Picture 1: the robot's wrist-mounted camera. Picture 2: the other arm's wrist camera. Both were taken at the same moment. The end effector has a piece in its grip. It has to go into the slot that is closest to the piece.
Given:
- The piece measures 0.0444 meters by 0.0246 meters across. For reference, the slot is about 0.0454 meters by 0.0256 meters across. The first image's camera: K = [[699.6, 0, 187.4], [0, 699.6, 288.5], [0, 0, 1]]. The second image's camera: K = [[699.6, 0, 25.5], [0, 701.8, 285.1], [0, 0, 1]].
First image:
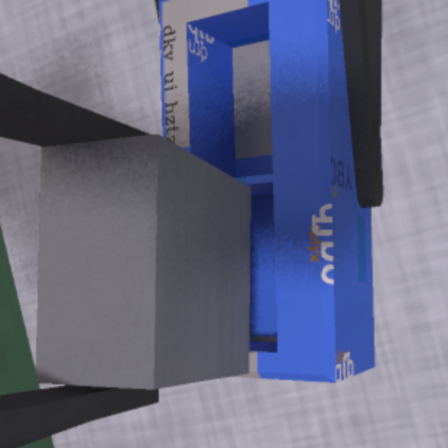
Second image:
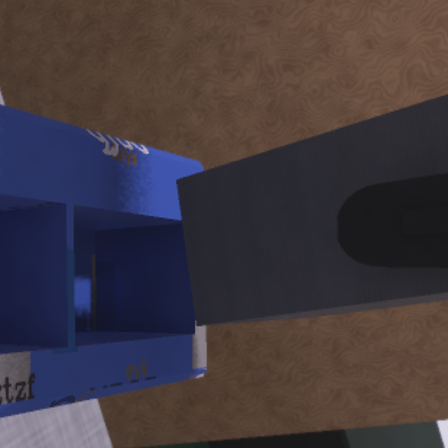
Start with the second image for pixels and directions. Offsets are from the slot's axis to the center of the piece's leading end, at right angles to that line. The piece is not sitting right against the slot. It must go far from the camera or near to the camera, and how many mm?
Near to the camera, by 3.1 mm.
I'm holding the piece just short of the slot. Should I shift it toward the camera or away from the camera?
I should shift it toward the camera.
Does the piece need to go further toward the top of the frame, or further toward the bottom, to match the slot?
Further toward the bottom
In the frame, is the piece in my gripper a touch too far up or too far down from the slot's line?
up
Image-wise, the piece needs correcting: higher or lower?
Lower
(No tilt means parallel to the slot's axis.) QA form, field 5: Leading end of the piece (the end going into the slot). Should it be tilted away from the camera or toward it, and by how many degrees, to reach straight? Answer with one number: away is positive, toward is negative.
-4°
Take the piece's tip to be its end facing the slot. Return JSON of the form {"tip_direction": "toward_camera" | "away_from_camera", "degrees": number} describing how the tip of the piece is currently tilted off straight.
{"tip_direction": "away_from_camera", "degrees": 4}
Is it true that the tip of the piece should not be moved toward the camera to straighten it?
No
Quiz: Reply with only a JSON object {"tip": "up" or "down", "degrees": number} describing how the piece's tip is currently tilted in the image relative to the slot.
{"tip": "down", "degrees": 8}
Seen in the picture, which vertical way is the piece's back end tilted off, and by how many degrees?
Up, 8°
